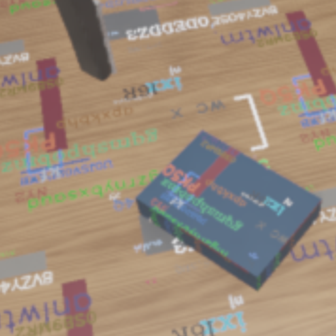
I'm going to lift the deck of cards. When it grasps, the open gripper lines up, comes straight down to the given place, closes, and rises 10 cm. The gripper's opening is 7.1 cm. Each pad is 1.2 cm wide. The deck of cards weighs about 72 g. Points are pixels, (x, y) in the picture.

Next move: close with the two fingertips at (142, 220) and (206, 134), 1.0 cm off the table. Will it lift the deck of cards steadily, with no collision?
Yes.
